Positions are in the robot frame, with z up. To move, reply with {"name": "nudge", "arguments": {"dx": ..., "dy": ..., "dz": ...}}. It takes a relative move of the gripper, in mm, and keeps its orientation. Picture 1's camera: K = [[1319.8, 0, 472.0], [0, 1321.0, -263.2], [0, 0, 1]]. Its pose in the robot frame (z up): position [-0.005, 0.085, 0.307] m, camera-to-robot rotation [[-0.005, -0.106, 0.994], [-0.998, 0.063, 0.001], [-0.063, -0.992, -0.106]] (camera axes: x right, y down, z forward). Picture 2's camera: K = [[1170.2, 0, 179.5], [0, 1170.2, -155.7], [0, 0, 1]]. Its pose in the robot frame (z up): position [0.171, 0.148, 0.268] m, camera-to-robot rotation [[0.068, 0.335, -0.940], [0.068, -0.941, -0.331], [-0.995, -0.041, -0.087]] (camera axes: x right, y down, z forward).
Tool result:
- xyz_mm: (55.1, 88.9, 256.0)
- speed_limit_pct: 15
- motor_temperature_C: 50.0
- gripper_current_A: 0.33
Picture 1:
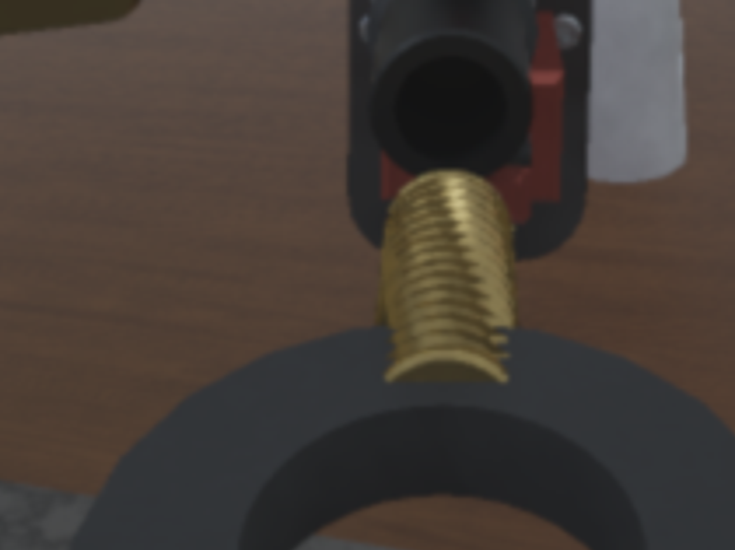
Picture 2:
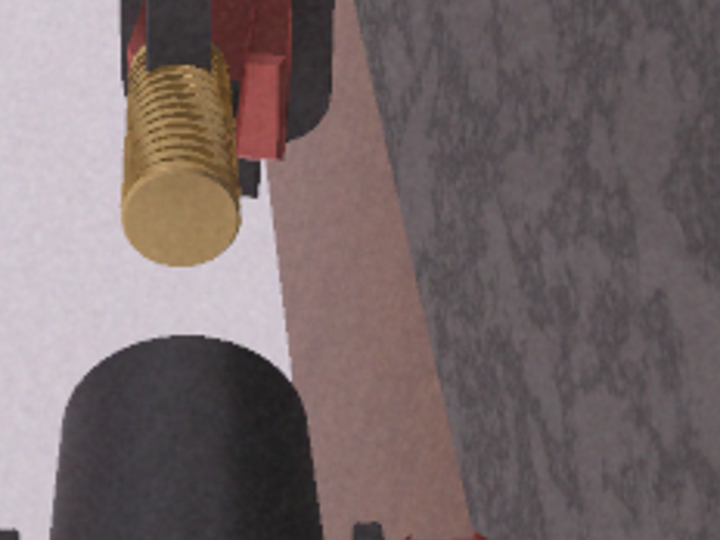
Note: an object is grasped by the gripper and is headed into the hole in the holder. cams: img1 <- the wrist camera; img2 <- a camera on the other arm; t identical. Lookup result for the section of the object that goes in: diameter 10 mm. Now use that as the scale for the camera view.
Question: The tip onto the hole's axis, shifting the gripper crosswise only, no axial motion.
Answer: {"name": "nudge", "arguments": {"dx": 0.0, "dy": -0.1, "dz": 0.0}}
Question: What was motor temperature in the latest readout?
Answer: 50.0 C
